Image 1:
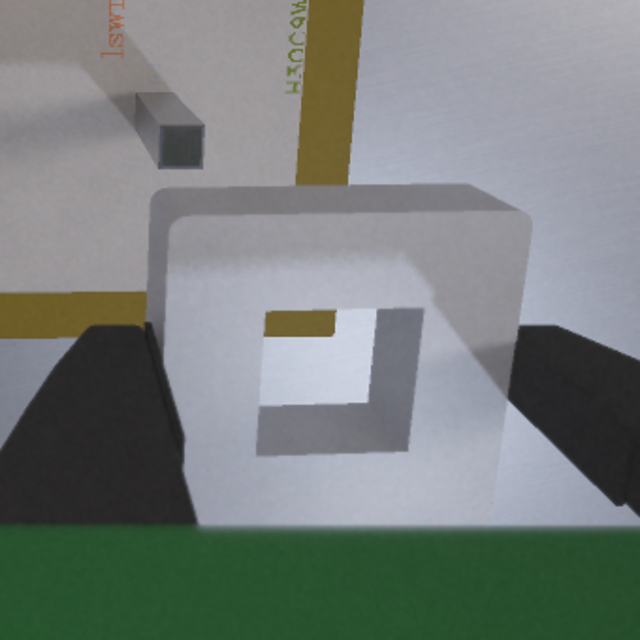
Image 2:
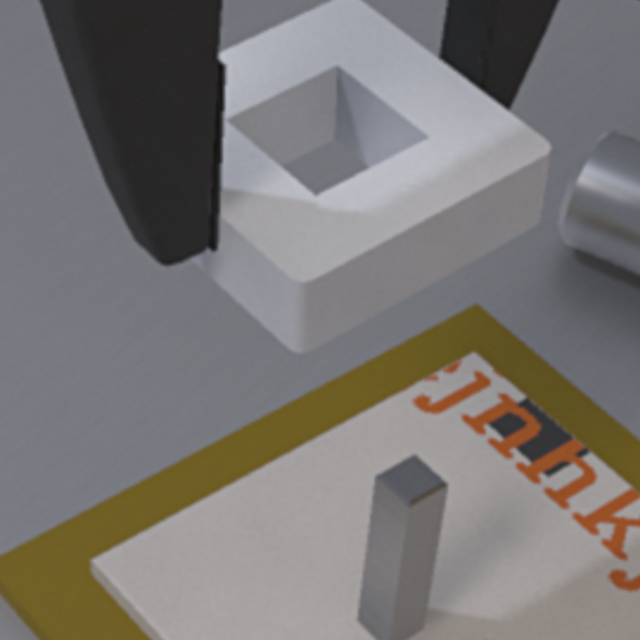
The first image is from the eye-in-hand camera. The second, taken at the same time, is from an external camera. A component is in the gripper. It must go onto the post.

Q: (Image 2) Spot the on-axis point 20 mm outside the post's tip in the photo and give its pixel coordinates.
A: [427, 377]
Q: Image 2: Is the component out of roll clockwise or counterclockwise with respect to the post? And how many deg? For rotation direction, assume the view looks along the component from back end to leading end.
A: 0 degrees
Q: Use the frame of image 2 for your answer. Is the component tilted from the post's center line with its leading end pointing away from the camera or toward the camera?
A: away
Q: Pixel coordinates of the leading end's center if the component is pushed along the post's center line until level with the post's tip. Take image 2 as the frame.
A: [304, 442]
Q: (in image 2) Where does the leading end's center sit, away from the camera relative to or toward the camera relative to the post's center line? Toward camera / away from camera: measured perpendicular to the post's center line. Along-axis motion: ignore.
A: away
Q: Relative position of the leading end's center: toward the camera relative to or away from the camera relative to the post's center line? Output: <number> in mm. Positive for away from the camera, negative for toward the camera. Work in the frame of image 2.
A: 4.5
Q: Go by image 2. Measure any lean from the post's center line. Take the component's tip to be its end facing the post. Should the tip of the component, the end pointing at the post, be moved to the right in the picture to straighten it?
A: No
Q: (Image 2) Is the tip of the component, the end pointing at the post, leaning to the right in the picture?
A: Yes
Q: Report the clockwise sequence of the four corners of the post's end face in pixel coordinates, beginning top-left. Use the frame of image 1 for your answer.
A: [163, 129], [202, 129], [200, 166], [162, 166]
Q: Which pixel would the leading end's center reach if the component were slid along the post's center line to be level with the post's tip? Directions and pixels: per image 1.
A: [227, 230]
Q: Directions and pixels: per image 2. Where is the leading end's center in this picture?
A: [324, 202]
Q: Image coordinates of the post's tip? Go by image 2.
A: [412, 477]
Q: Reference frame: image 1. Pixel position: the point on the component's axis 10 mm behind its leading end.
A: [333, 376]
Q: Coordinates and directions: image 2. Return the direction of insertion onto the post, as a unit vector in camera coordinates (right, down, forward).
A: [-0.04, 0.63, 0.77]
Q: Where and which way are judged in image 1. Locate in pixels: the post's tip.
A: [182, 148]
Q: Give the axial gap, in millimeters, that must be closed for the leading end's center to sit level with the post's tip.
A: 44.3 mm
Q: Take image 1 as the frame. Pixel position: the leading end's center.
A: [303, 339]
